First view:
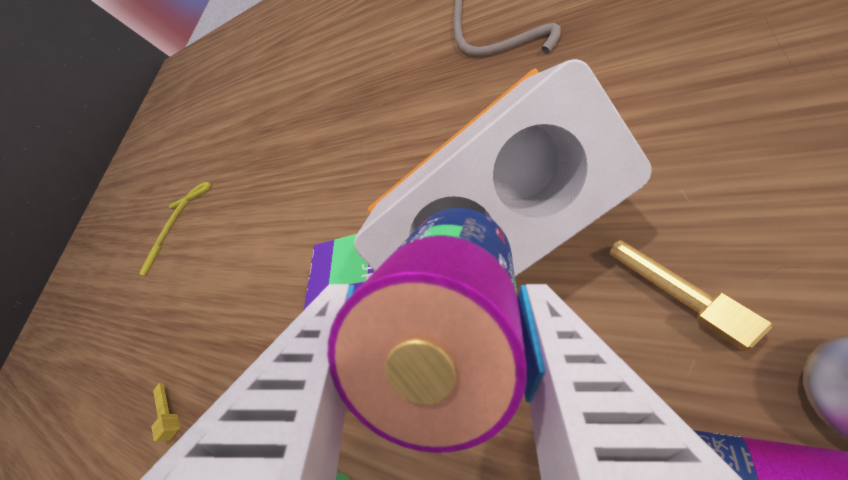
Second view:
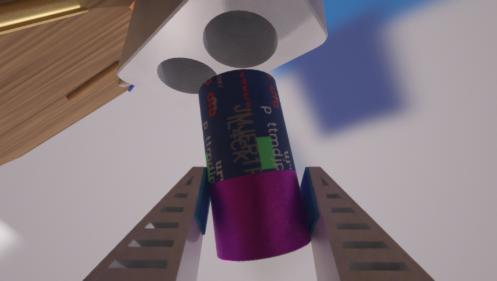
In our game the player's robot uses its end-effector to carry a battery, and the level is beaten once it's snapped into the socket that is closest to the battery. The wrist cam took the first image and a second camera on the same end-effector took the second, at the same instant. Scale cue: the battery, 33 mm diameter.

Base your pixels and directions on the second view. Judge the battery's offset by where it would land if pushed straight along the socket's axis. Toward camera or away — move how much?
1.8 mm toward the camera.

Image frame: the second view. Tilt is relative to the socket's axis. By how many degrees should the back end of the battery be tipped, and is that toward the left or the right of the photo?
10.2°, toward the left.

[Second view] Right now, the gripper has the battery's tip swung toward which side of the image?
Left

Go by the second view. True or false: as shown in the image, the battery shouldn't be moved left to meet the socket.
True

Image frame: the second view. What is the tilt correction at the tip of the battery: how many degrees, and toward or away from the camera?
3.3° away from the camera

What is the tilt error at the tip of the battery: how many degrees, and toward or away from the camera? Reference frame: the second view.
3.3° toward the camera

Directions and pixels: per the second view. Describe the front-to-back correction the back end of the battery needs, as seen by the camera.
Leaning toward the camera
